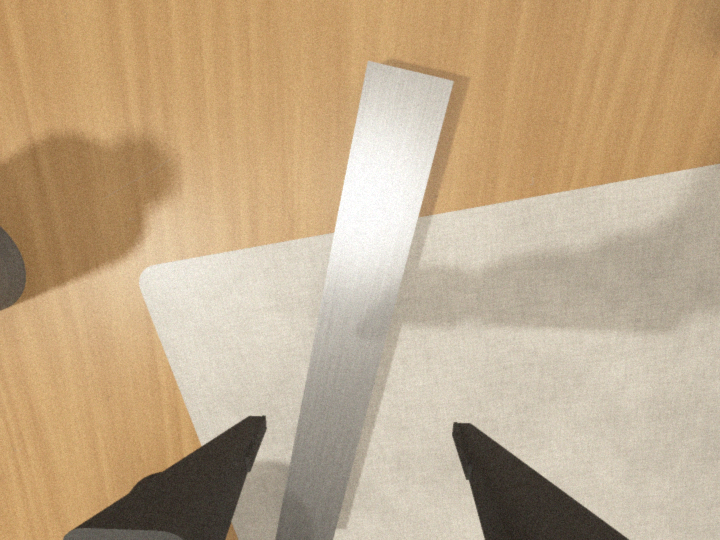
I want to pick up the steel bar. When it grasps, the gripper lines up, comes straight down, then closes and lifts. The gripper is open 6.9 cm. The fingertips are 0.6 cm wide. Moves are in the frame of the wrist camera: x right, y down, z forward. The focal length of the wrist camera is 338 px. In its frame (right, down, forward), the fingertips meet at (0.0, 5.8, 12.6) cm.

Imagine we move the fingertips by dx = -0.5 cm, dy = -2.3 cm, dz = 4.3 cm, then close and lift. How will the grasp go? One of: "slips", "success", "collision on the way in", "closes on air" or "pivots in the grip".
closes on air

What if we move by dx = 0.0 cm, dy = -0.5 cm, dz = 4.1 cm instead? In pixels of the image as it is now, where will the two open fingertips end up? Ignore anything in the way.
(289, 374) and (429, 379)

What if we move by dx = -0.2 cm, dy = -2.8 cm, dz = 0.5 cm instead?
(264, 343) and (442, 349)

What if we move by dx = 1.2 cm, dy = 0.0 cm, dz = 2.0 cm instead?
(306, 400) and (467, 406)
